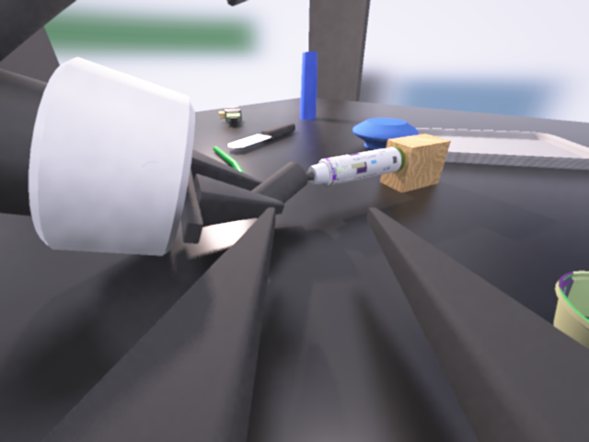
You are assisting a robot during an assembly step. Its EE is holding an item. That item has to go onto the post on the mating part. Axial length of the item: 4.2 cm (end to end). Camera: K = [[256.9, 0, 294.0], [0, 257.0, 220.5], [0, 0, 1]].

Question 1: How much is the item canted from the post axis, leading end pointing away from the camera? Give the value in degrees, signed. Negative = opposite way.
10

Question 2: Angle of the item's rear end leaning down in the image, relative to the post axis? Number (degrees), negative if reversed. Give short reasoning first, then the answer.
Leading end at [297, 173]
20 mm back along its center line: [277, 189]
If it were straight, that would be at [271, 178]
The difference has a component of 12.0 px down in the image
At about 1.51 px/mm, that's 12.0 / 1.51 = 7.9 mm
Its rear end leans asin(7.9 / 20) = 23° that way, so its leading end points up in the image
So: 23

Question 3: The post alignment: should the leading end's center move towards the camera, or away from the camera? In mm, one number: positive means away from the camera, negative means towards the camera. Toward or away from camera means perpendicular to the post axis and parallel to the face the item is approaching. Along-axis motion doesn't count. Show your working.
Leading end at [297, 173], post at [304, 177]
Gap along the axis ≈ 4.2 mm
Pushed straight on, it lands at [302, 172]
Its miss has a component of 0.6 px away from the camera
Scale that way ≈ 0.63 px/mm
Offset = 0.6 / 0.63 = 1.0 mm
So: -1.0

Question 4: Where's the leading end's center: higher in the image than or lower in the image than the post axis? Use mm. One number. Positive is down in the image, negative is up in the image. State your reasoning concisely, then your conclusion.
Leading end at [297, 173], post at [304, 177]
Gap along the axis ≈ 4.2 mm
Pushed straight on, it lands at [302, 172]
Its miss has a component of 4.3 px up in the image
Scale that way ≈ 1.43 px/mm
Offset = 4.3 / 1.43 = 3.0 mm
So: -3.0

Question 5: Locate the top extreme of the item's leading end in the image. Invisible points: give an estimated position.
[290, 161]

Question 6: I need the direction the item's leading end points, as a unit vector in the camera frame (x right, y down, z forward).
[0.68, -0.61, 0.41]
